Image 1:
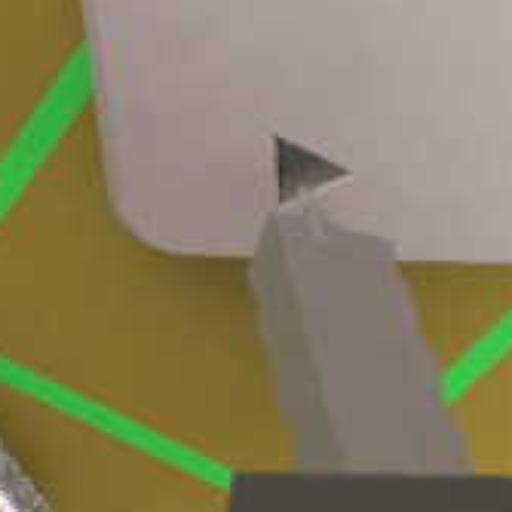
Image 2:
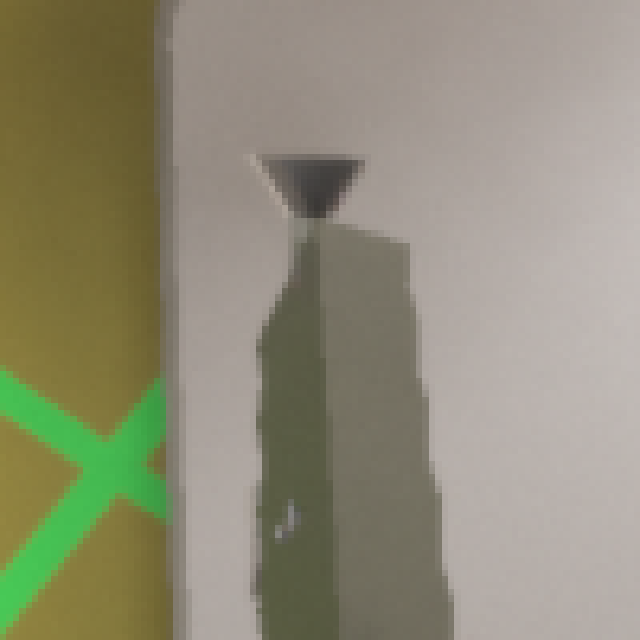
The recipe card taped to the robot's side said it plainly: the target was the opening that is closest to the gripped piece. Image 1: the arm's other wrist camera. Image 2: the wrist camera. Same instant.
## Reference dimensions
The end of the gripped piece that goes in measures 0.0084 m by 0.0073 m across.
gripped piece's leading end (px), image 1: (309, 223)
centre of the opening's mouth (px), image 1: (302, 173)
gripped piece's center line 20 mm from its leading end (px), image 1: (345, 341)
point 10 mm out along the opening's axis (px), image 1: (296, 235)
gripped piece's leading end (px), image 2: (328, 251)
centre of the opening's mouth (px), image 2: (309, 188)
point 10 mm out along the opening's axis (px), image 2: (297, 229)
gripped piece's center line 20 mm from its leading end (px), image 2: (338, 405)
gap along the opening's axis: 0.011 m
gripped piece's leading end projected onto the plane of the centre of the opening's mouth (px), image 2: (341, 204)
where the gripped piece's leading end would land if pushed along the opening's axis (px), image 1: (315, 154)
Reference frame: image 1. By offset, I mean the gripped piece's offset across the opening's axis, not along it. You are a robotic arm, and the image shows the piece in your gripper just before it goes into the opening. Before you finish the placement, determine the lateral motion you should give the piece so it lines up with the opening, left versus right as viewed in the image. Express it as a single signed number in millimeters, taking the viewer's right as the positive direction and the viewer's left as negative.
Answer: -1 mm
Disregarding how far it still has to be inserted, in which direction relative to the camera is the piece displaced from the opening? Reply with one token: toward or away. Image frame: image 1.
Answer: toward
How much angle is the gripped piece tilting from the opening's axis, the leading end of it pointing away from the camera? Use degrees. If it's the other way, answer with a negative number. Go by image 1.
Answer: +8
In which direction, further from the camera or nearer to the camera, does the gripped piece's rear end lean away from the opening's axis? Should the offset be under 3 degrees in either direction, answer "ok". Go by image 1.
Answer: nearer
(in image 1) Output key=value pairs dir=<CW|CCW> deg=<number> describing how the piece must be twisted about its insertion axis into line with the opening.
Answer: dir=CCW deg=22
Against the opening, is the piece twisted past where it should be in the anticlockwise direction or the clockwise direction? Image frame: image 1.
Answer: clockwise
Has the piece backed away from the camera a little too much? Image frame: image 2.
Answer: Yes
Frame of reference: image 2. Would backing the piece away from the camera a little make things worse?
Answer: Yes
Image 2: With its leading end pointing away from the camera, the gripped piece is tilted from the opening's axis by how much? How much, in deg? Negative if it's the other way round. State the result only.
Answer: -10
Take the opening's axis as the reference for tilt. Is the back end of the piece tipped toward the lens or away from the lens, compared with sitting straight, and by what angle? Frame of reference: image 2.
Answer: Away from the lens, 10°
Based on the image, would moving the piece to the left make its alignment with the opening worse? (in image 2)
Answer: No
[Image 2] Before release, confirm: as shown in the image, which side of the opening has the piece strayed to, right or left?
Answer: Right
